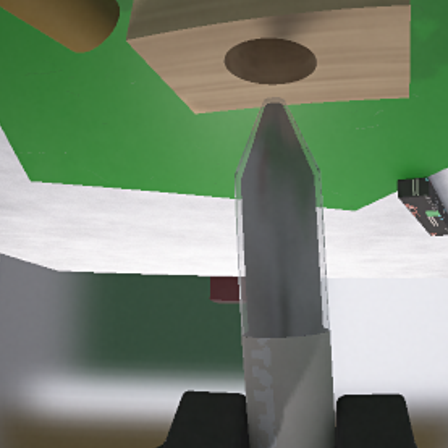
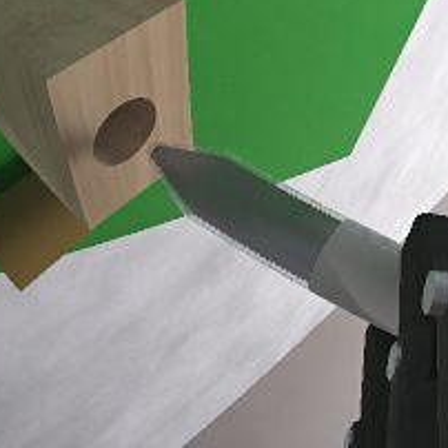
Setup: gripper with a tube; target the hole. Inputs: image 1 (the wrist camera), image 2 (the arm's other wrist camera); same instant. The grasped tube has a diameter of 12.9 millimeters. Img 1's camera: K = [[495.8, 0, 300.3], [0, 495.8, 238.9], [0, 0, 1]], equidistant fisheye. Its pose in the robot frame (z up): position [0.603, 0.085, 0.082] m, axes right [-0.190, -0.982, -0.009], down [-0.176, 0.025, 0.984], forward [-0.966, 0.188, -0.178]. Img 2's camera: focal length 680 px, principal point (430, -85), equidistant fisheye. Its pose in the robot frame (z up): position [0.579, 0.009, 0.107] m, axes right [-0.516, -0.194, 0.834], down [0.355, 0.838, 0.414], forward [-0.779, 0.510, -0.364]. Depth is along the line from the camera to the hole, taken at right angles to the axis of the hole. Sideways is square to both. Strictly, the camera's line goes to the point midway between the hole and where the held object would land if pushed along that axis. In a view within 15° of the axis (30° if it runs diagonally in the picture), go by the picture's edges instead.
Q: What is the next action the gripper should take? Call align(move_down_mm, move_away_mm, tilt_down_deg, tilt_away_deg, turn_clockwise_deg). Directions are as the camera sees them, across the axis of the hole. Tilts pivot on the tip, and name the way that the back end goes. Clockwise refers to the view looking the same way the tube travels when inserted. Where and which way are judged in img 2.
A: align(1.1, 0.1, 7, 0, 0)
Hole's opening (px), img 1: (270, 63)
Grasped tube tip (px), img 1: (273, 100)
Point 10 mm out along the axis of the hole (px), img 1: (268, 120)
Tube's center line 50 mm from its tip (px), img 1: (291, 430)
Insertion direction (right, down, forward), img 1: [0.01, -0.98, 0.18]
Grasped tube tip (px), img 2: (152, 149)
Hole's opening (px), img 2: (125, 132)
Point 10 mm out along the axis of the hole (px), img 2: (163, 167)
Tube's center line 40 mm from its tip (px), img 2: (360, 270)
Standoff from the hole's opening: 6.3 mm
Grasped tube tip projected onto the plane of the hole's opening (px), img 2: (129, 128)
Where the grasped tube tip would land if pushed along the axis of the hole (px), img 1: (275, 65)

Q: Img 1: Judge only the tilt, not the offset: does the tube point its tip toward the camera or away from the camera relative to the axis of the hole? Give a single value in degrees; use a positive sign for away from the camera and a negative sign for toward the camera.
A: -6

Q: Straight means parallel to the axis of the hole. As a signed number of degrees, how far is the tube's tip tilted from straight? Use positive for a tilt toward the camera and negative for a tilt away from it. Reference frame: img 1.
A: +6°

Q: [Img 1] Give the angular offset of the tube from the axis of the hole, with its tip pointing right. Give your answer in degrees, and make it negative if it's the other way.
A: -4

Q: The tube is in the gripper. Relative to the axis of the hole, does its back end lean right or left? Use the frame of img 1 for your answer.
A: Right
